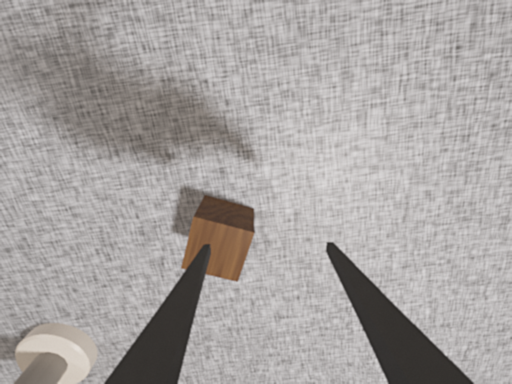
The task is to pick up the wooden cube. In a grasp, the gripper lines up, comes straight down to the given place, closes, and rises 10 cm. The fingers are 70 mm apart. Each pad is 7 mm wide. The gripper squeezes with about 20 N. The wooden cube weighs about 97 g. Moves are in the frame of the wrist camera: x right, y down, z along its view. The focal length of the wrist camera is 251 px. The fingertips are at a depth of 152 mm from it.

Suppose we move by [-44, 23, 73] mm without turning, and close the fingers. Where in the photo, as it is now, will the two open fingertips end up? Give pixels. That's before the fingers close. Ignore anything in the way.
[175, 255] and [254, 254]

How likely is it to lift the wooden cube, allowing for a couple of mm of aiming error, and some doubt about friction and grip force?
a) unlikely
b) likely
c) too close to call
c

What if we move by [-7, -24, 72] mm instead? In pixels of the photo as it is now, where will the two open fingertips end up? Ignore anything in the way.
[217, 203] and [296, 202]

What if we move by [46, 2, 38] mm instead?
[281, 239] and [373, 237]

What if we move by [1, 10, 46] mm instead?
[222, 248] and [311, 246]

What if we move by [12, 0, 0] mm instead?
[230, 248] and [346, 246]
